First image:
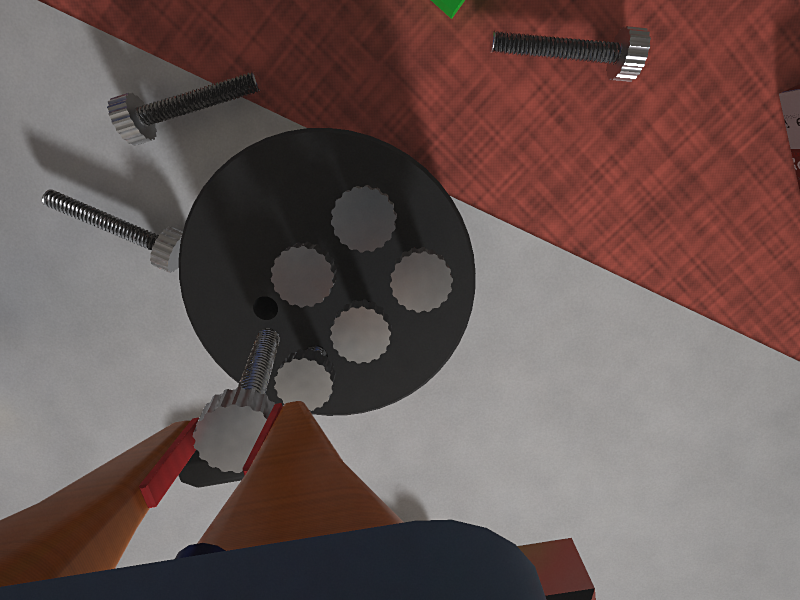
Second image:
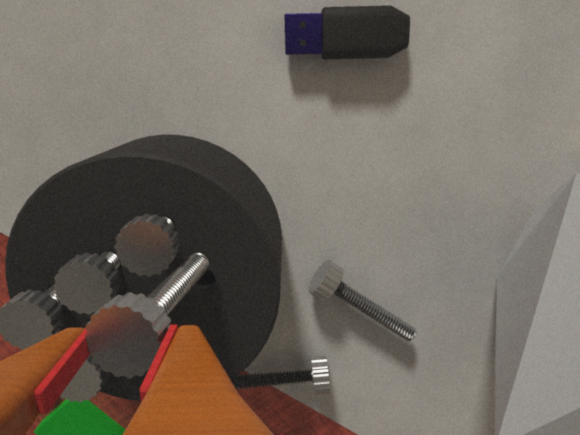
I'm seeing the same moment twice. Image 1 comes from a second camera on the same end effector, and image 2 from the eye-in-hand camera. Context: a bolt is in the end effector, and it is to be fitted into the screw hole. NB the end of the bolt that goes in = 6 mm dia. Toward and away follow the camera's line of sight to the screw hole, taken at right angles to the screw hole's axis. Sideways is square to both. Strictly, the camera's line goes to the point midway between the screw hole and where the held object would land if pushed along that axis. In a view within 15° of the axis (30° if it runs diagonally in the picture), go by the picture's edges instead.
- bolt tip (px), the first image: [268, 337]
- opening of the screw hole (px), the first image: [265, 308]
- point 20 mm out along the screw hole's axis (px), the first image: [241, 334]
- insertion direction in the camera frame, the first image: [0.00, -0.29, 0.96]
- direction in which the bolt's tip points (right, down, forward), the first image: [-0.14, -0.33, 0.93]
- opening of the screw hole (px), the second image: [204, 279]
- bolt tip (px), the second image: [198, 262]
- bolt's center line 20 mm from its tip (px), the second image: [171, 290]
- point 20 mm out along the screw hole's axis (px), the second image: [189, 314]
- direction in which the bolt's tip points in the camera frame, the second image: [0.12, -0.23, 0.97]
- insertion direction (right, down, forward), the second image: [-0.01, -0.30, 0.96]
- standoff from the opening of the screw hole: 4.3 mm
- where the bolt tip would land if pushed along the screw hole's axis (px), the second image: [201, 256]
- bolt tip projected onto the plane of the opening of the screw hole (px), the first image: [272, 332]
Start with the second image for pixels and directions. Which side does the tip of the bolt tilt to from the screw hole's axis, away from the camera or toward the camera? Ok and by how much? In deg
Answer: 1° away
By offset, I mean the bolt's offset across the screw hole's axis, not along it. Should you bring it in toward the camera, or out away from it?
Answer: Out away from it
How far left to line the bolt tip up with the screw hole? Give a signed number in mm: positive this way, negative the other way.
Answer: -3.2
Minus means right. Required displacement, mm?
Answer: -3.2 mm
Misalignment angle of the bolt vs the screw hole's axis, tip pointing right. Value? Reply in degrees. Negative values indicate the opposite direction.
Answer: 8
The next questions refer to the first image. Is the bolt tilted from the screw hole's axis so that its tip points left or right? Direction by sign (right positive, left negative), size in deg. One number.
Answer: -8
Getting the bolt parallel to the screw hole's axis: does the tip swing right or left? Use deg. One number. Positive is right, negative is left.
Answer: 8
